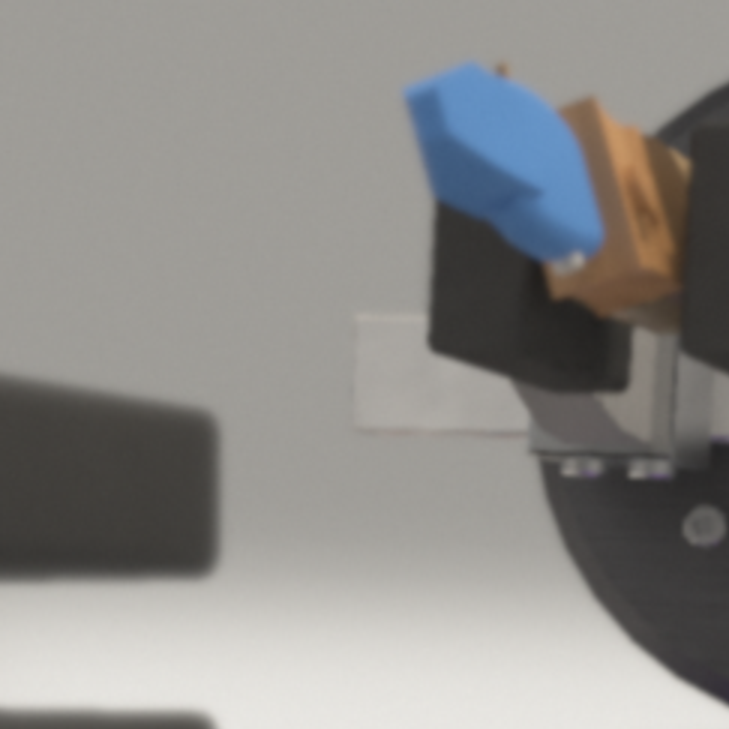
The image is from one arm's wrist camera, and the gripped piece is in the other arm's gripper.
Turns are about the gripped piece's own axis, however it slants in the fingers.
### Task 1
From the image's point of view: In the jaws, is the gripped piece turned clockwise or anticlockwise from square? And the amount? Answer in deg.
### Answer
19 deg anticlockwise
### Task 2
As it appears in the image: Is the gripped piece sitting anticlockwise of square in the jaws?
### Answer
yes
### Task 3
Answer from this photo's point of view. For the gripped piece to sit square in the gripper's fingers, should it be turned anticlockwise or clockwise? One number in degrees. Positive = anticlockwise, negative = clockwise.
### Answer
-19
